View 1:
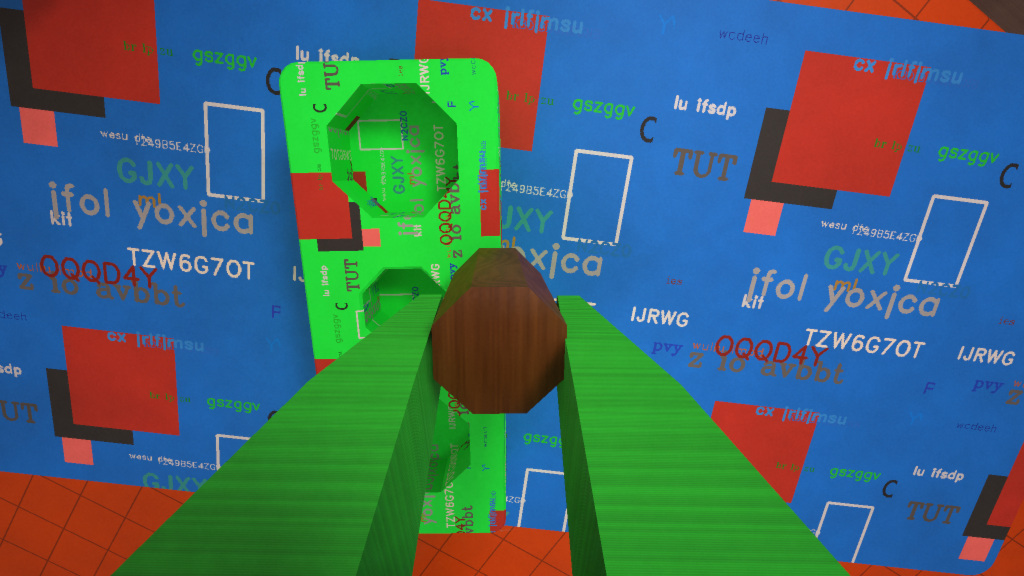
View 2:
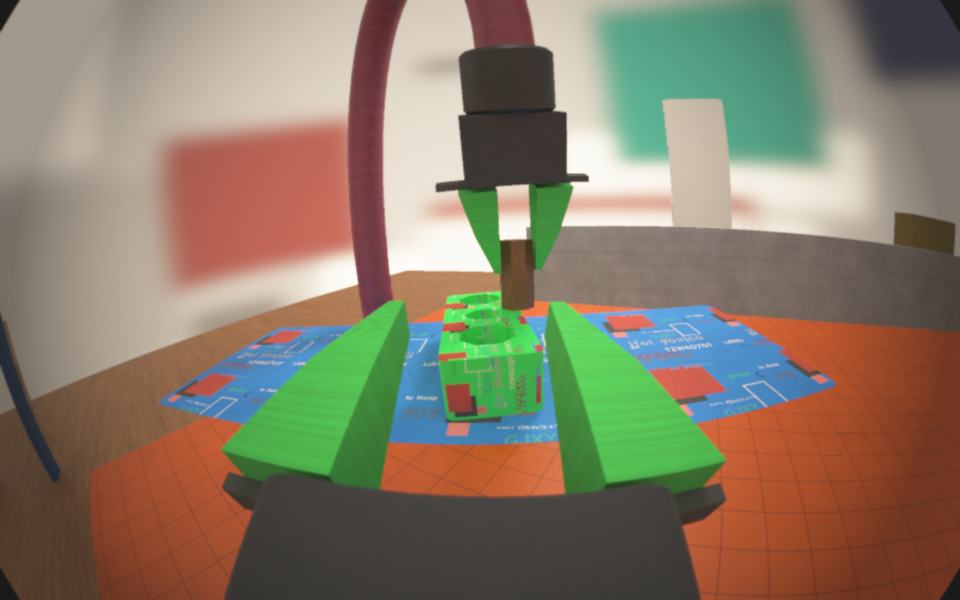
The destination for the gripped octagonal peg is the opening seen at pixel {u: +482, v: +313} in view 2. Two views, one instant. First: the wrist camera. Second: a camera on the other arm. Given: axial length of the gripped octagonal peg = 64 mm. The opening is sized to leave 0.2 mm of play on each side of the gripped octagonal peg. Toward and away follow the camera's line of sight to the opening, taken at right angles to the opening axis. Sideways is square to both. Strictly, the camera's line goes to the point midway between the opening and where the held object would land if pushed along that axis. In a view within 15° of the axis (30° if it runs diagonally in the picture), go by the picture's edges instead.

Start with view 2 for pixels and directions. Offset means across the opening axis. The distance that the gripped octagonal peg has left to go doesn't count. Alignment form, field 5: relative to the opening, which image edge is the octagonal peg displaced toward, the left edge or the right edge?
Right edge
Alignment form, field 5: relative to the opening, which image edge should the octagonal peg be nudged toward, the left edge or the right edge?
Left edge
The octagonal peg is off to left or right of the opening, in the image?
Right
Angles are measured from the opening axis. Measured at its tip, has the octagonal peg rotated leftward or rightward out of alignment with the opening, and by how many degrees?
Leftward, 1.5°
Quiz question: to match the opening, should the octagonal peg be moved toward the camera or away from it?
Toward it
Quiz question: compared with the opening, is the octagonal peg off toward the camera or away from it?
Away from it
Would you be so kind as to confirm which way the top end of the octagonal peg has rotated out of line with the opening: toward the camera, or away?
Away
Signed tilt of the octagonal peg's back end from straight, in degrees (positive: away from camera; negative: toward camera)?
+1.7°
